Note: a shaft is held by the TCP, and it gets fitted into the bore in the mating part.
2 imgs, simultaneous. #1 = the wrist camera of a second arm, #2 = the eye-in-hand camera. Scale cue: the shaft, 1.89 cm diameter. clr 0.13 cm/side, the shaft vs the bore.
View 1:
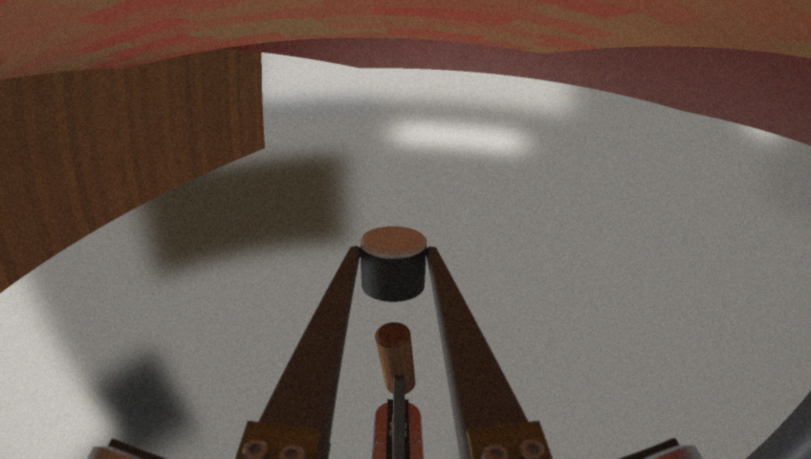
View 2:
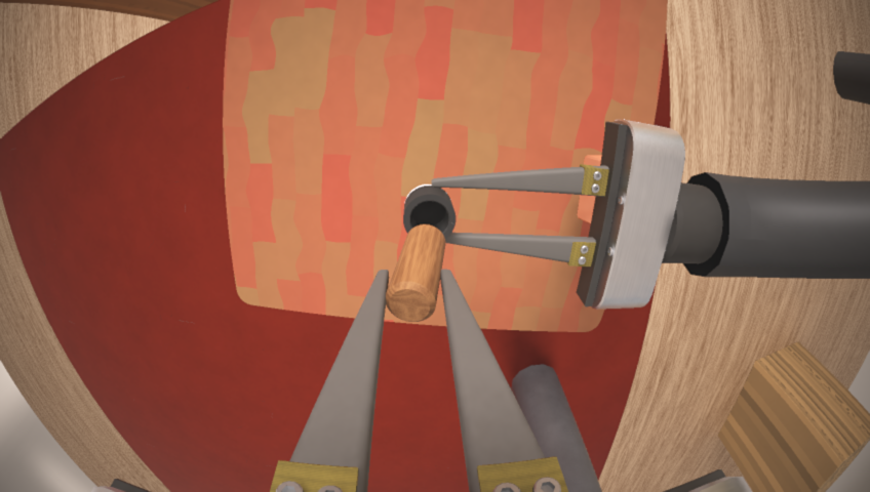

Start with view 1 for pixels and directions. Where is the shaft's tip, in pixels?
(392, 332)
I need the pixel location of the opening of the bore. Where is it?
(393, 284)
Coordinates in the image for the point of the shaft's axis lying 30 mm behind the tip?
(397, 366)
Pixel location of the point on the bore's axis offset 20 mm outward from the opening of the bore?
(393, 318)
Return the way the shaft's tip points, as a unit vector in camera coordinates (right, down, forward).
[-0.08, -0.86, -0.51]
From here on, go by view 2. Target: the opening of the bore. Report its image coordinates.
(429, 219)
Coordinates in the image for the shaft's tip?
(426, 240)
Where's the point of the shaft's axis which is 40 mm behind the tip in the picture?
(413, 289)
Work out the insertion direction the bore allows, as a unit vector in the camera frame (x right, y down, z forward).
[-0.05, -0.40, 0.92]
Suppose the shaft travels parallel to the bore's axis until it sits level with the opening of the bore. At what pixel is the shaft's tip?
(424, 219)
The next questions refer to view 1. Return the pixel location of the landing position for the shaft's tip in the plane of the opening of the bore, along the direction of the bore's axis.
(392, 281)
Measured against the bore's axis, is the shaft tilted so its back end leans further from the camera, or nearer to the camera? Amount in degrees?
further, 9 degrees
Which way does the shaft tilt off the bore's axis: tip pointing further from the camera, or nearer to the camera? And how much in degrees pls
nearer, 9 degrees
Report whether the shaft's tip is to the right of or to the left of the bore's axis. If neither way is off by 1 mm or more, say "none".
none
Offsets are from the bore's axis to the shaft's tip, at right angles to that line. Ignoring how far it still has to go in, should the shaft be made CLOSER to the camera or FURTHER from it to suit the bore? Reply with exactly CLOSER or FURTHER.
CLOSER
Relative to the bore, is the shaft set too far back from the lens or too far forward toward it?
Too far back from the lens, 2.8 mm.
